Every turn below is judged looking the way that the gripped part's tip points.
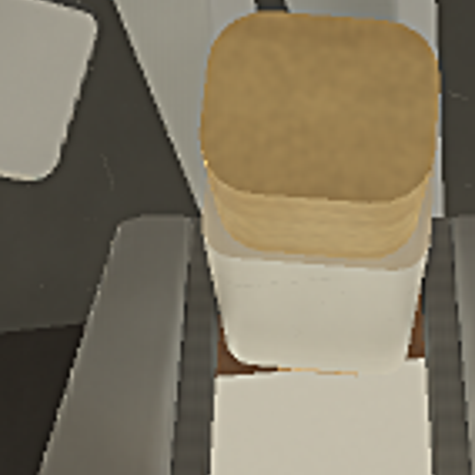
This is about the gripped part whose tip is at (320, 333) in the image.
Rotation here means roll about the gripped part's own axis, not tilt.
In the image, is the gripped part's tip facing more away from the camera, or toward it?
away
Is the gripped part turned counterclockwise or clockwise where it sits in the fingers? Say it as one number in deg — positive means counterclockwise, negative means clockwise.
-4.7
